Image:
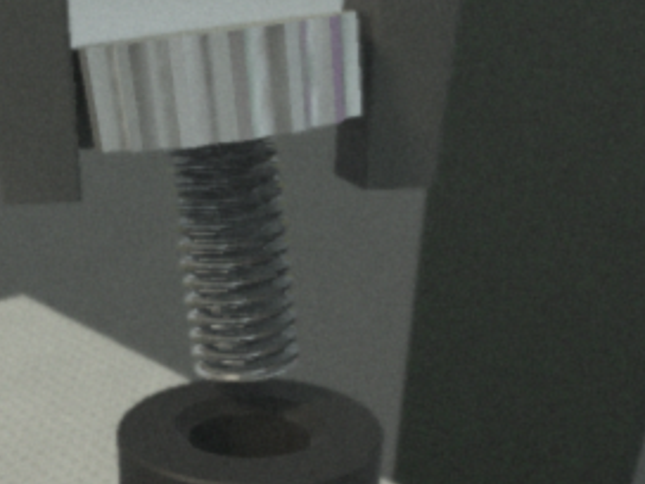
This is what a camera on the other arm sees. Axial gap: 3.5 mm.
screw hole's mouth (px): (250, 424)
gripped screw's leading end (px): (247, 366)
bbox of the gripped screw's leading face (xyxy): [196, 349, 299, 385]
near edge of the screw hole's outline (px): (249, 450)
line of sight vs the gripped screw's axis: 71 degrees
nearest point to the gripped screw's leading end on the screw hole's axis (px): (250, 393)
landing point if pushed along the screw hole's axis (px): (247, 395)
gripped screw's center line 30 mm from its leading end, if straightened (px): (252, 69)
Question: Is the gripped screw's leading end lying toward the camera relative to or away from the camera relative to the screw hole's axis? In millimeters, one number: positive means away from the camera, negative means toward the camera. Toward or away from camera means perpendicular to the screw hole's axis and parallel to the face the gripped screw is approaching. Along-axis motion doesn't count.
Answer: 7.8
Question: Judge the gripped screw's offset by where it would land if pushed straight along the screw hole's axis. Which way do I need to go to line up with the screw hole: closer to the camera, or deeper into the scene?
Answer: Closer to the camera.
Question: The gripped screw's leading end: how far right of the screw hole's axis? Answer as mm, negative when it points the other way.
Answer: -0.3
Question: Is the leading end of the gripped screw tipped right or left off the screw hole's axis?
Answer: right
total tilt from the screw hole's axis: 7 degrees
